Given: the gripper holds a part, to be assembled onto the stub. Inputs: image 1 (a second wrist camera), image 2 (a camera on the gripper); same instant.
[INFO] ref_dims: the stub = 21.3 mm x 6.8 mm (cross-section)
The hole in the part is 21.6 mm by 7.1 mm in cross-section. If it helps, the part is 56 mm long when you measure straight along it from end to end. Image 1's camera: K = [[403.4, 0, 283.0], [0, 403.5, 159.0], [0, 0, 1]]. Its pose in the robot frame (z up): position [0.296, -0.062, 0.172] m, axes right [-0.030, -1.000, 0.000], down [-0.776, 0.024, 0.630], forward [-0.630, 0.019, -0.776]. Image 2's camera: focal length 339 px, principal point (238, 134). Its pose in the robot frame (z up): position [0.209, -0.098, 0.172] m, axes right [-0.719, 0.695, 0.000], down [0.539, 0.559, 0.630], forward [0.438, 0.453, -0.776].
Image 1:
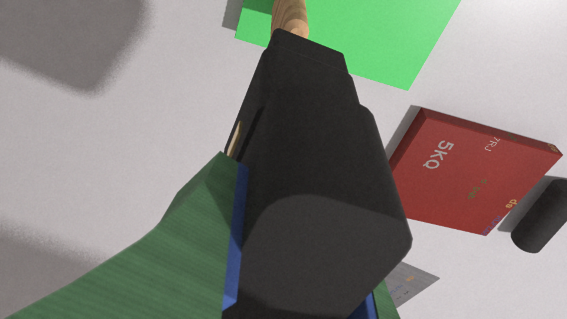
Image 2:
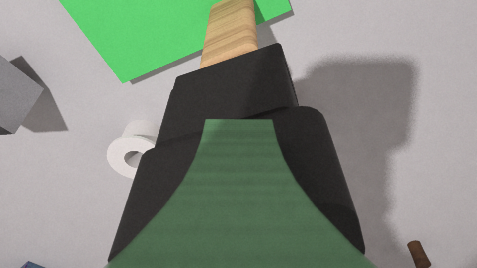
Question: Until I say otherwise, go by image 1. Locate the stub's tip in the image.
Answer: (287, 59)
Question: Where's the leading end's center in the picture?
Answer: (284, 97)
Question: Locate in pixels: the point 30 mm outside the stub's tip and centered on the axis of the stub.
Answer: (288, 120)
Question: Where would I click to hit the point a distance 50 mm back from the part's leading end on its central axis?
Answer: (285, 269)
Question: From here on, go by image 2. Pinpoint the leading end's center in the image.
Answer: (236, 84)
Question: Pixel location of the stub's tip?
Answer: (228, 63)
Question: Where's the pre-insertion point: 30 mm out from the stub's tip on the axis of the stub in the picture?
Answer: (225, 117)
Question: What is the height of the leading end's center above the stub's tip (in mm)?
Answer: 15.8 mm
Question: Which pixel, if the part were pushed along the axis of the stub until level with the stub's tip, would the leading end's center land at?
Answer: (236, 60)
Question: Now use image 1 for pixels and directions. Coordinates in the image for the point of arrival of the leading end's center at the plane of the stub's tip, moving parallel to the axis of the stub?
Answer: (284, 68)
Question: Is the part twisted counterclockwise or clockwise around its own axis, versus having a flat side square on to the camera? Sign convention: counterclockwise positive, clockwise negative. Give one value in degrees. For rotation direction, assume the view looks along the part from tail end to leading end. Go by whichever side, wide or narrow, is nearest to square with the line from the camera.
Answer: -22
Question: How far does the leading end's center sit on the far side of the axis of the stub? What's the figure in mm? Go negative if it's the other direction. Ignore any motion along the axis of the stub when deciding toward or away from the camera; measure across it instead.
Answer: 2.8
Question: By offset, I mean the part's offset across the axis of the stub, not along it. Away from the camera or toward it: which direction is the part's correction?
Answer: Toward the camera.
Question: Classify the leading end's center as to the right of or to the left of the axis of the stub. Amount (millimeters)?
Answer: left, 0.9 mm
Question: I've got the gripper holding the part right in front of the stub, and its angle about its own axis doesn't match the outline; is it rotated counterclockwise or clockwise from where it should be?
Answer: It's rotated 4° clockwise from where it should be.
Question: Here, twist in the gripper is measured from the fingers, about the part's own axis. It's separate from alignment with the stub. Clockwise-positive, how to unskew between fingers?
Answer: +20°
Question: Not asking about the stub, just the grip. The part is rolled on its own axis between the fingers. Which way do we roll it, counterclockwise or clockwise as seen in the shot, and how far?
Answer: Clockwise, 20°
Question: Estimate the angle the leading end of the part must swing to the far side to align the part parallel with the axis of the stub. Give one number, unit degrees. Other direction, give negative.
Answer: 0
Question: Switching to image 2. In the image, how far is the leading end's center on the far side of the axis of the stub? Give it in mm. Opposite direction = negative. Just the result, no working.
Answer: -1.4
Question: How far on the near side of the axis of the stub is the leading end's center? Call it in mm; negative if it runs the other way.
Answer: 1.4
